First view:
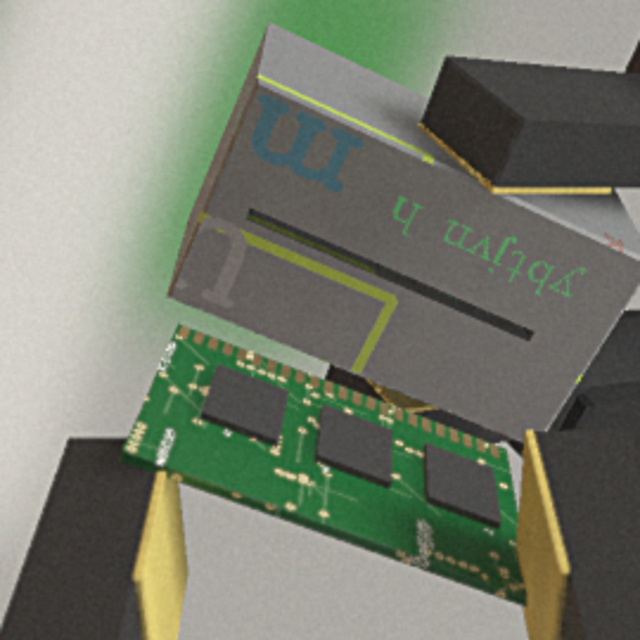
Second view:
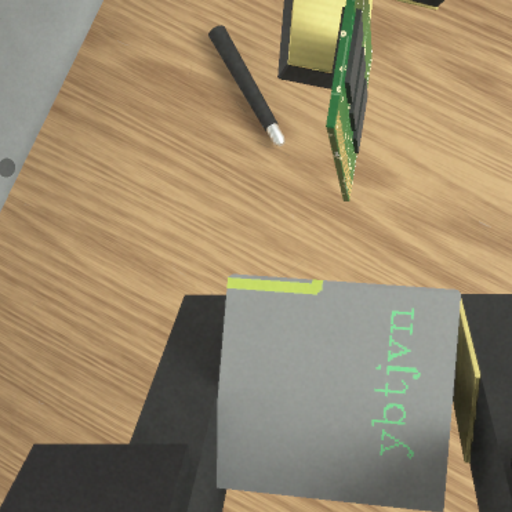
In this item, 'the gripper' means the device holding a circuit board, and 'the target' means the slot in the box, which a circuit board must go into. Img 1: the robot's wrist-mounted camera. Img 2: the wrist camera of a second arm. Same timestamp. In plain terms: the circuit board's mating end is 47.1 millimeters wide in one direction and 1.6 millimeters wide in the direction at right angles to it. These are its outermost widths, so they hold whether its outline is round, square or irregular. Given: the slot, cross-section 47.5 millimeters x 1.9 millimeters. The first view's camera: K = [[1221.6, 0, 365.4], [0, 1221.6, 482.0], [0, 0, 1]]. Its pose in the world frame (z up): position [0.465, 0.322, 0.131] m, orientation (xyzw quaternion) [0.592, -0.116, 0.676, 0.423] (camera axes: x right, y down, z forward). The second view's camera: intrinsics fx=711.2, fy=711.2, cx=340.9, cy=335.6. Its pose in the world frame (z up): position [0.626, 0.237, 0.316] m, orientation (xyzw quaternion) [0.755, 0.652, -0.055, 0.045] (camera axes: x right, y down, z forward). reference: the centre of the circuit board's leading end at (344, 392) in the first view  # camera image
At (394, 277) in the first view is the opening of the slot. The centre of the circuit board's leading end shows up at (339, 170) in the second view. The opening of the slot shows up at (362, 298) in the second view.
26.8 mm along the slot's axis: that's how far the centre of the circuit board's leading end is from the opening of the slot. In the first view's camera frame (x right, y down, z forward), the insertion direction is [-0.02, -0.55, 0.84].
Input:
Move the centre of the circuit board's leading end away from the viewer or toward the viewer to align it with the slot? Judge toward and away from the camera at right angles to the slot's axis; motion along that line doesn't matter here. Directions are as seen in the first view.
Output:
toward

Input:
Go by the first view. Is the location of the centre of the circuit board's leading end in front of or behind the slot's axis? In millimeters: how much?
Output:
behind, 4.4 mm

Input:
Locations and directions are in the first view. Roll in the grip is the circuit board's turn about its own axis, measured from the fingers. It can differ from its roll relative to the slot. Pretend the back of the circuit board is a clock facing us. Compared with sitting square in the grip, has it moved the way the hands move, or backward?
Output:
It has moved the way the hands move, 23°.

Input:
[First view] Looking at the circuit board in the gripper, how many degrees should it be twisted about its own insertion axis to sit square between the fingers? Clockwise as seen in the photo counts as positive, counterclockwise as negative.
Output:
-23°

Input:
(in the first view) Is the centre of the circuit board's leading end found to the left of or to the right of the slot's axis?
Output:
left

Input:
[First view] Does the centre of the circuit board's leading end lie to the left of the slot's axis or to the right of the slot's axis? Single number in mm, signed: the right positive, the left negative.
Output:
-7.9

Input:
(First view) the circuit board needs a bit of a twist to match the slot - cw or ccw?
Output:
cw

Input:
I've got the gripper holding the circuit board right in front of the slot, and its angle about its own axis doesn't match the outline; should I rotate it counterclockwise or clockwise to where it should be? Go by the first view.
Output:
Rotate it 3° clockwise.

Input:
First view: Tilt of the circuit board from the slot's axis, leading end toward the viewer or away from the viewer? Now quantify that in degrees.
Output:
away, 5°
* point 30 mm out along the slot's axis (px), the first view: (403, 371)
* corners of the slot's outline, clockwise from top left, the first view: (250, 207), (534, 331), (528, 341), (245, 219)
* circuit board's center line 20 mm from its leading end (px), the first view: (338, 460)
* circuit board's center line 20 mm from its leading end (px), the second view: (354, 79)
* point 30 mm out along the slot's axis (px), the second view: (374, 150)
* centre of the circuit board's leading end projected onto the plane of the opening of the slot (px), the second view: (328, 297)
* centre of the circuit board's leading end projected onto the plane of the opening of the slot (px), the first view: (343, 306)

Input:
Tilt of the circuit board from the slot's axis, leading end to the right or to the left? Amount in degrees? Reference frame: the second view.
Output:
left, 4°

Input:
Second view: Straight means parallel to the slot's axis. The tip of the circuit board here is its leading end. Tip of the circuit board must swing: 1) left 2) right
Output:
2
